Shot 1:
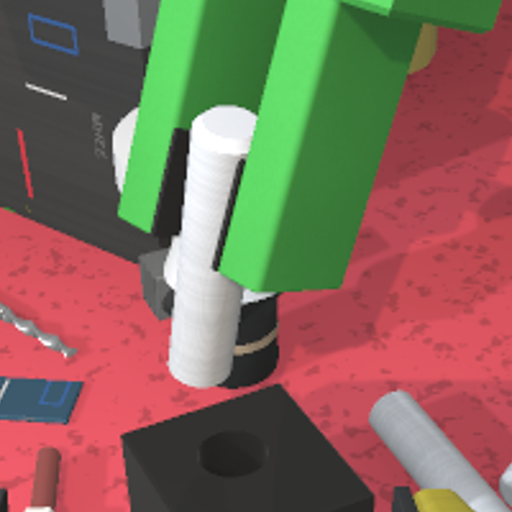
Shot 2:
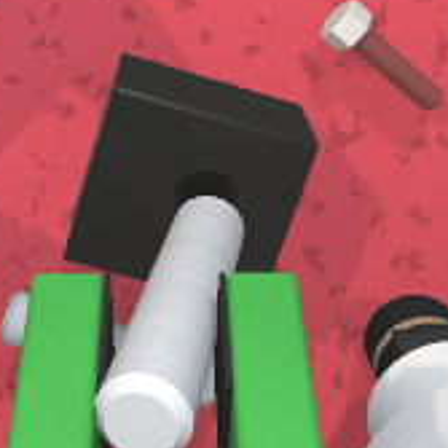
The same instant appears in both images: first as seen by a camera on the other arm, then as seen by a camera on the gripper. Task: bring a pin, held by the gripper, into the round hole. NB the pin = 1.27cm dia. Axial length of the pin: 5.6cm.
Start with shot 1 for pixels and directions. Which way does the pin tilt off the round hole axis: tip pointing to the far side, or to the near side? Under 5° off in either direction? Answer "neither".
far side
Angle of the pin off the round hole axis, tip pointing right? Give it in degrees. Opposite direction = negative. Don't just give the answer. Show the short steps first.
Tip at (199, 370)
50 mm back along its center line: (227, 154)
If it were straight, that would be at (182, 132)
The difference has a component of 43.2 px right
At about 5.93 px/mm, that's 43.2 / 5.93 = 7.3 mm
Its tail end leans asin(7.3 / 50) = 8° that way, so its tip points left
Final answer: -8
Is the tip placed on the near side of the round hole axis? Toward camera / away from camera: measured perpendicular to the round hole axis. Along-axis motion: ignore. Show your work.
Shot 1: tip at (199, 370), round hole at (232, 453)
Shot 2: tip at (210, 224), round hole at (205, 205)
Let g be the gap along the axis, d the offset away from shot 1's camera, and s the offset to the right in shot 1
s ≈ -6.1 mm
In shot 1 it looks 17.0 mm out along the axis: 0.76 g + 0.65 d + 0.01 s = 17.0
In shot 2 it looks 0.4 mm across the axis (right is positive): 0.7 d - 0.72 s = 0.4
Solving: g = 27.3 mm, d = -5.7 mm
Final answer: yes
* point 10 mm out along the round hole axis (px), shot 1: (230, 418)
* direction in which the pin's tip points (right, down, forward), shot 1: [-0.08, 0.60, 0.80]
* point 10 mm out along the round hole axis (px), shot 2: (208, 226)
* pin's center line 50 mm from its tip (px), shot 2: (150, 396)
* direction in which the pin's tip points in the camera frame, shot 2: [0.19, -0.26, 0.95]
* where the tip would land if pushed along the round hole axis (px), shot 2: (204, 168)
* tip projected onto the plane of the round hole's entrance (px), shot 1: (205, 472)
